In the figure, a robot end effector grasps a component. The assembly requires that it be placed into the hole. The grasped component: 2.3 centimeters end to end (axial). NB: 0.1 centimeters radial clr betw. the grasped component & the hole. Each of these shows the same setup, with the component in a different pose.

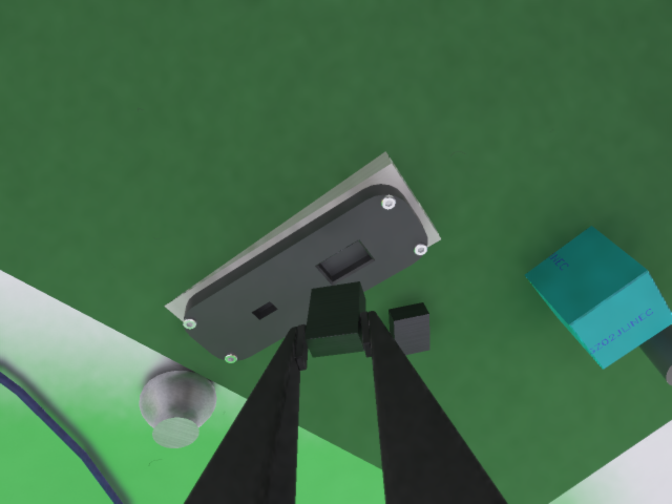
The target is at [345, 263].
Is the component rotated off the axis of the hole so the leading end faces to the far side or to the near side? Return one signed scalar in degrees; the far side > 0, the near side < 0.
-4
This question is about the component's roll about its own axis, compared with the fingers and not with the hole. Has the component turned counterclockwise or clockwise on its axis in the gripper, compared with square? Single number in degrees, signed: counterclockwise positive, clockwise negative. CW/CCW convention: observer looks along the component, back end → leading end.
2
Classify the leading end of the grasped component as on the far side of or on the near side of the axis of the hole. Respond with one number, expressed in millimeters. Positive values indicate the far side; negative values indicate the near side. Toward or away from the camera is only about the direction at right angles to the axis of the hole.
-8.7
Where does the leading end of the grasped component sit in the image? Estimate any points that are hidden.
[338, 294]

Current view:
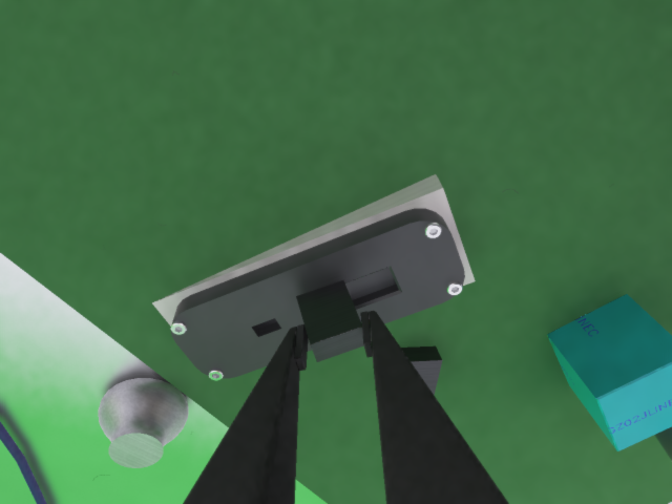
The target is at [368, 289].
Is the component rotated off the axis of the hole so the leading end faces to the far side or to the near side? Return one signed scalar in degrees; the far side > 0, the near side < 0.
-5
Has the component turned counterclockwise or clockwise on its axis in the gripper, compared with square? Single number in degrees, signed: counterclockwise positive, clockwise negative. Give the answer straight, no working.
-1
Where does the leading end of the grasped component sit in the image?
[322, 297]

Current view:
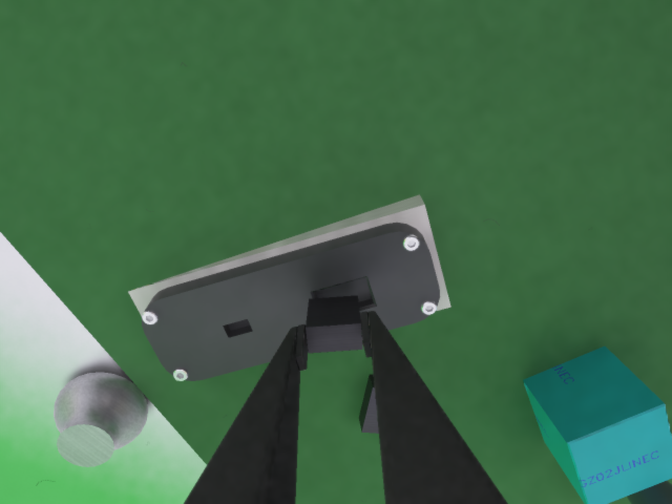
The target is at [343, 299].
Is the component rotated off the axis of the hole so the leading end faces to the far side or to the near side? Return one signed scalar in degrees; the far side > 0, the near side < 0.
7
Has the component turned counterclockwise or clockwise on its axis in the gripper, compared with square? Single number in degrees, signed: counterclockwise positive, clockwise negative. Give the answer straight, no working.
-9
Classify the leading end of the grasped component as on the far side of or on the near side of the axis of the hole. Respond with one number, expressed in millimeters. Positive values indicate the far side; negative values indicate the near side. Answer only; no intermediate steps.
2.2
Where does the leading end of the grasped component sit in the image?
[334, 308]

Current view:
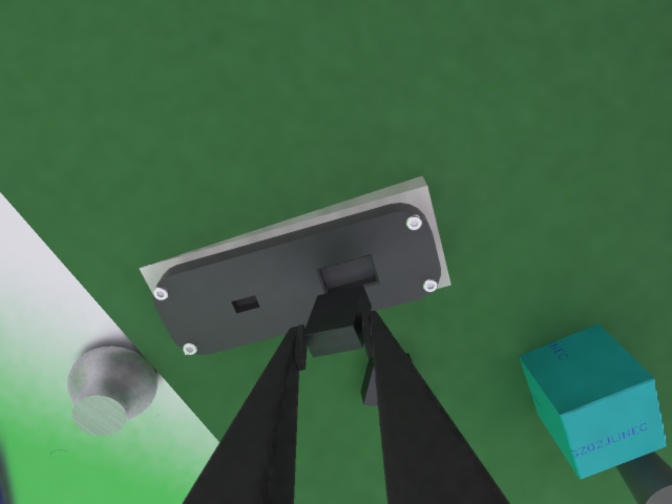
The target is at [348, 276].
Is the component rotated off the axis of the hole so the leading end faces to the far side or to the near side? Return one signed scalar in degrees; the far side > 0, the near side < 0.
-3
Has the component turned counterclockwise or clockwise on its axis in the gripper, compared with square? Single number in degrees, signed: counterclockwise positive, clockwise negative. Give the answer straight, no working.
7
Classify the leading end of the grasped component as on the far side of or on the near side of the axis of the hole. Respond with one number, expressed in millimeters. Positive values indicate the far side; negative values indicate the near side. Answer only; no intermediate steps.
2.7
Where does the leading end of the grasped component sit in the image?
[344, 300]

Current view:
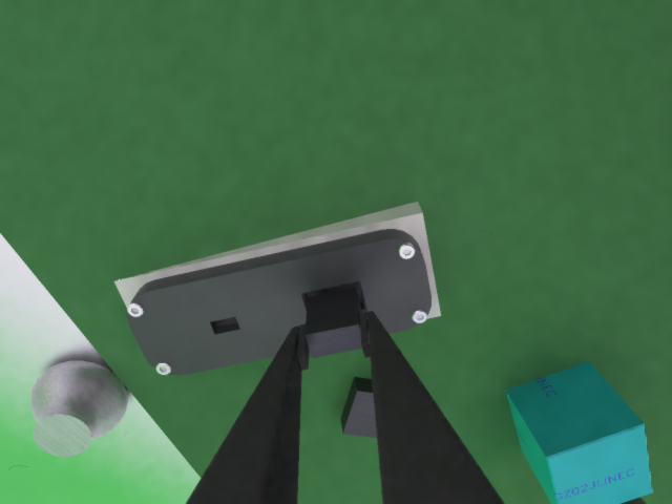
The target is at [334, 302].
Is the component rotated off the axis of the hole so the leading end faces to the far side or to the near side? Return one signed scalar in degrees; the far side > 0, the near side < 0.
0
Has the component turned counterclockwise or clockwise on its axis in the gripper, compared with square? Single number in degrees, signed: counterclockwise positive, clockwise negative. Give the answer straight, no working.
0
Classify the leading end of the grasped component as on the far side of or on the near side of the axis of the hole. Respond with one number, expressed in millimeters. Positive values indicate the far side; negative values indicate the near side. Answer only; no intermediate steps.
0.0
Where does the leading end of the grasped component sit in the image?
[334, 303]

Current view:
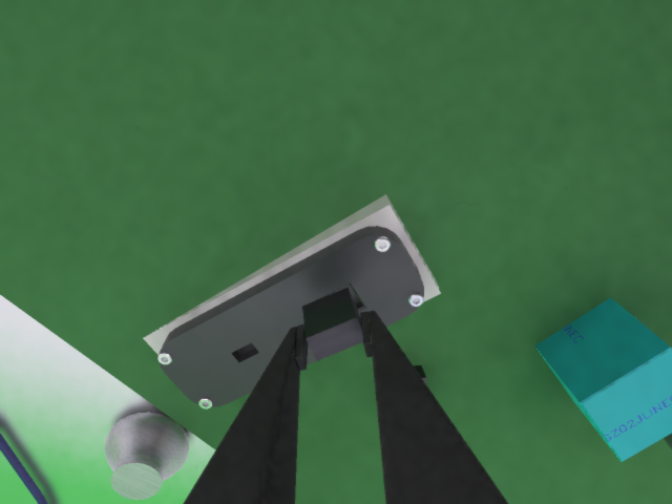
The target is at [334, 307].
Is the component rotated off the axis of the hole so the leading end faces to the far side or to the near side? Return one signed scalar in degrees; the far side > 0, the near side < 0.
6
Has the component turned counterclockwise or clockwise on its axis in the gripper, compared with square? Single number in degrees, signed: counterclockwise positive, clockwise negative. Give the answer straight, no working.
9
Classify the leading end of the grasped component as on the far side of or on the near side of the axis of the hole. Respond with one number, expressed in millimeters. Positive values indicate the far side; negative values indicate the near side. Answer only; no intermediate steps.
-6.8
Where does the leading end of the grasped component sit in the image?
[330, 307]

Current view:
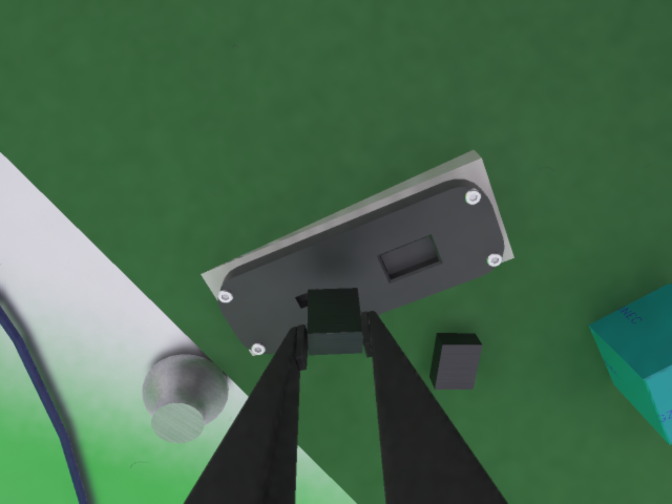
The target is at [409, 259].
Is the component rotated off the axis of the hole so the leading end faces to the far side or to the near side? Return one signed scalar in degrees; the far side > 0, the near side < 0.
-7
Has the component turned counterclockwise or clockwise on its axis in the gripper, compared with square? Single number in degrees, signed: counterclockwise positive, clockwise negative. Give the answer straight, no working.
-12
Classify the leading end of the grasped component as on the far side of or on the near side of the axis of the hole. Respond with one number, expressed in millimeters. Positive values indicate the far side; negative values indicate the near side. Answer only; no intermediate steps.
4.4
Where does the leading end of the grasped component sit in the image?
[333, 298]

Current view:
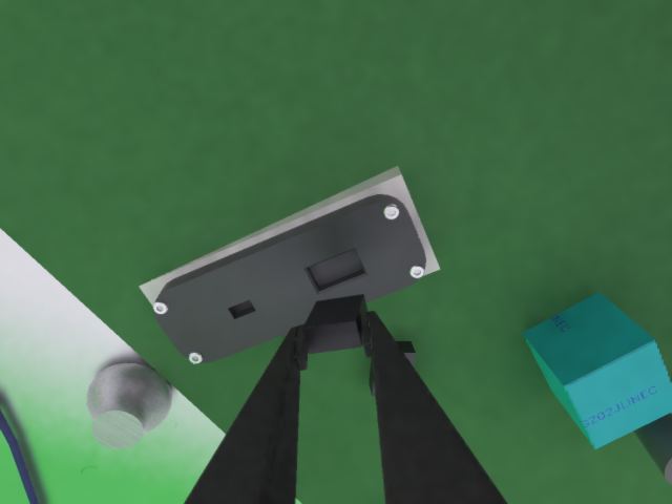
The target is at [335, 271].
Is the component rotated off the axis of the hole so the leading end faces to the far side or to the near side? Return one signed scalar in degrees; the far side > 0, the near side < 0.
10
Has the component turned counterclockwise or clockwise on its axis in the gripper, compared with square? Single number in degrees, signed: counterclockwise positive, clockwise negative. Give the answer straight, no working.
-1
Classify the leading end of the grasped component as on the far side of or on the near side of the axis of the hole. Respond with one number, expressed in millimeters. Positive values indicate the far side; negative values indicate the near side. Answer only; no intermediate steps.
5.4
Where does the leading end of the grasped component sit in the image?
[342, 309]
